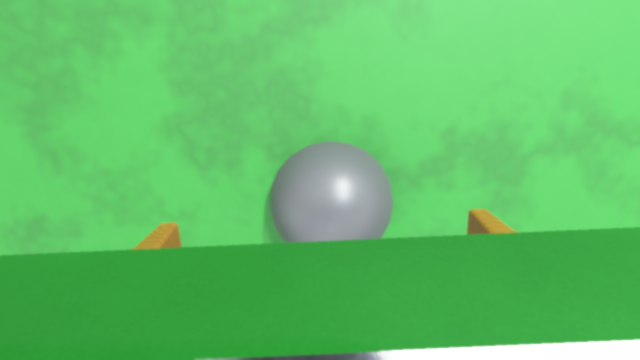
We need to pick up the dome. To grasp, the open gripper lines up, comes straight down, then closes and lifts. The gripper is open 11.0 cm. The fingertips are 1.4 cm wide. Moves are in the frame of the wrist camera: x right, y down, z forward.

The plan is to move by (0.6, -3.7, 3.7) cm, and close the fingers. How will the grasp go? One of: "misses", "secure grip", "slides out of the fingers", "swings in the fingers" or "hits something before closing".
misses

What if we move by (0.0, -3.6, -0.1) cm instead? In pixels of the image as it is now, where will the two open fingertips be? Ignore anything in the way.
(179, 143) and (468, 130)

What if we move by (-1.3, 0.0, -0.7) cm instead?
(138, 241) and (438, 227)
